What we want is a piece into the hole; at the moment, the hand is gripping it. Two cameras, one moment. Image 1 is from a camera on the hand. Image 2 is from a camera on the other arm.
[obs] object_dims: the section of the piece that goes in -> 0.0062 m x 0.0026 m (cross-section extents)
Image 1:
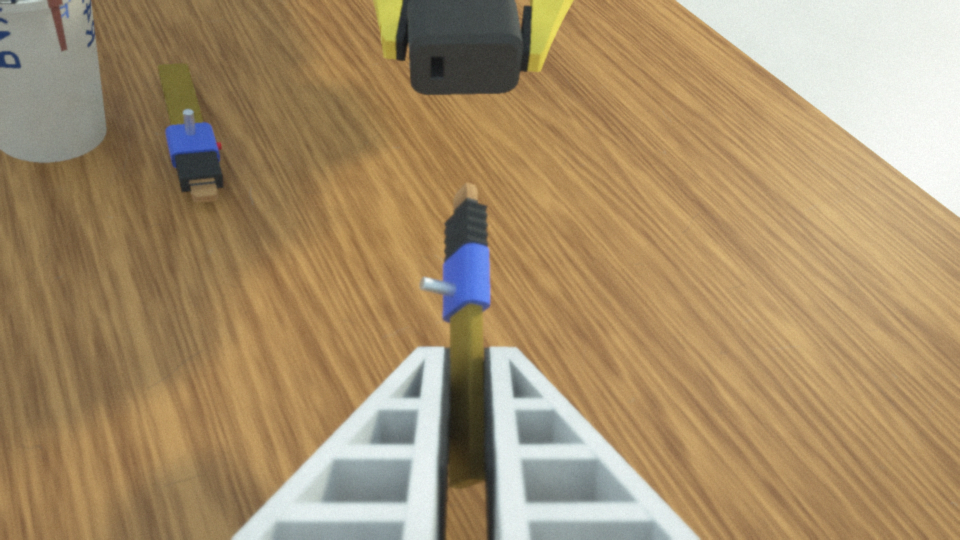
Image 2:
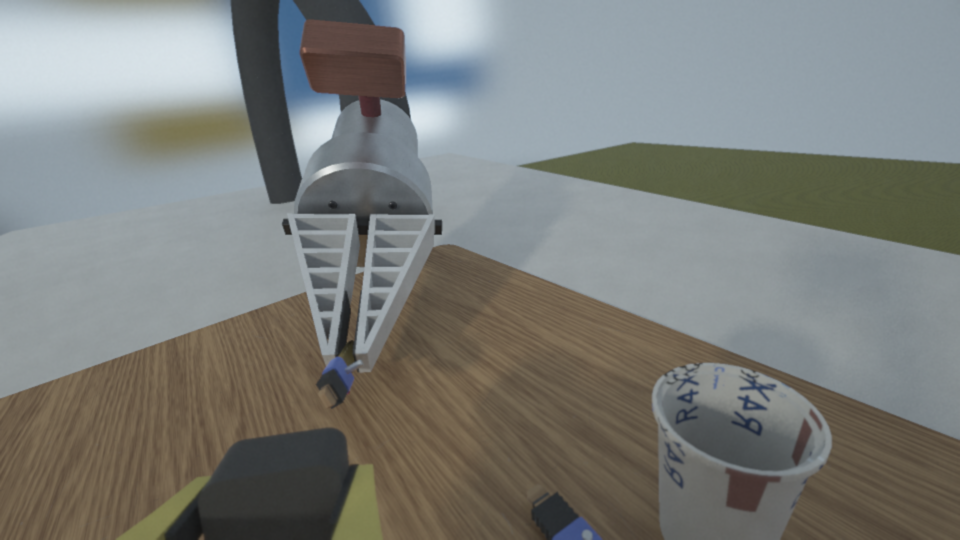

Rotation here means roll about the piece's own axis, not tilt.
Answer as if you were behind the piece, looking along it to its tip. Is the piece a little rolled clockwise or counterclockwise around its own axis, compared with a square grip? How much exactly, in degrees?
28° clockwise
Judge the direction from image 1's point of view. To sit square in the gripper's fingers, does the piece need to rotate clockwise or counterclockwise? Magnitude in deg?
28° counterclockwise
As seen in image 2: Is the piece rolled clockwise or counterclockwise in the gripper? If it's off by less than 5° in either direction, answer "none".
Counterclockwise
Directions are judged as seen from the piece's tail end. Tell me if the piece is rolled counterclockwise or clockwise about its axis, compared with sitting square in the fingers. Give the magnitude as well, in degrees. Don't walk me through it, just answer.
28° clockwise
